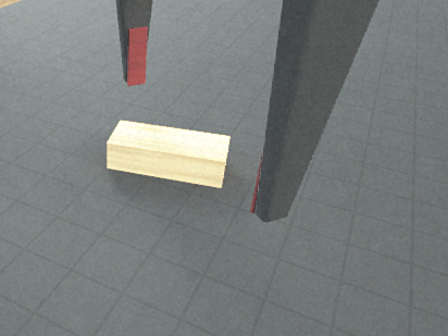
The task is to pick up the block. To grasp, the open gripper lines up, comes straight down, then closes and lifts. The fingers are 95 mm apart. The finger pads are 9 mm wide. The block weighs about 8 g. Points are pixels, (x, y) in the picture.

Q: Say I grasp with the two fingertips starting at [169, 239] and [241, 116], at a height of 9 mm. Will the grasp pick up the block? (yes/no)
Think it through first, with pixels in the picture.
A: Way in: clear.
The fingers overlap it by 4 mm from their tips.
Width at the pads: 20 mm
Once gripped, the pads press on it head-on.
Weight: about 8 g
Center of mass: [168, 152], 22 mm horizontally from the middle of where it's gripped
The pads can hold that.
Answer: yes
